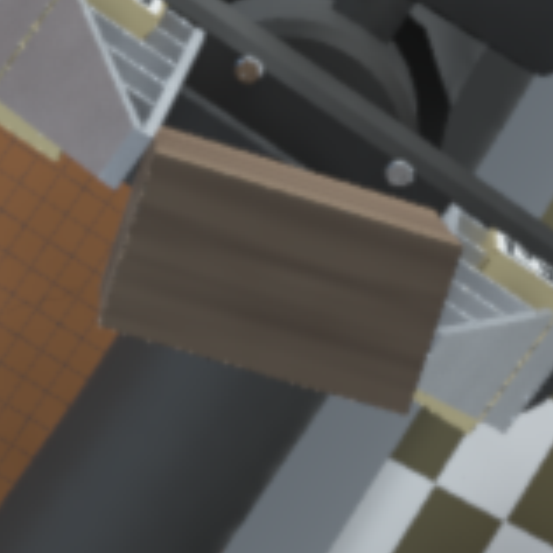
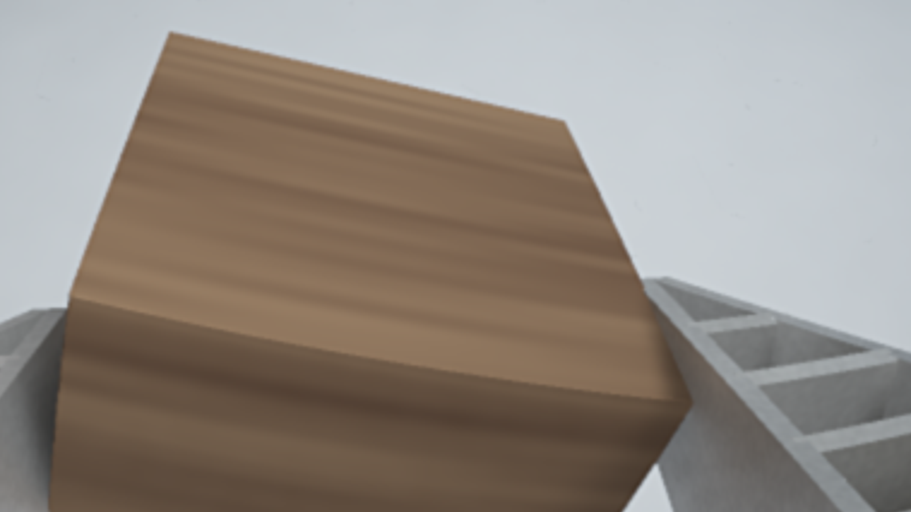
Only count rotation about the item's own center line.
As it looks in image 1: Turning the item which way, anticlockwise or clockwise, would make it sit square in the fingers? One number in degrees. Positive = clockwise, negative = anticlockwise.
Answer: 17.1
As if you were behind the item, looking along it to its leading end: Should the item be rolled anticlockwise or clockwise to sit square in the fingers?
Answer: Anticlockwise
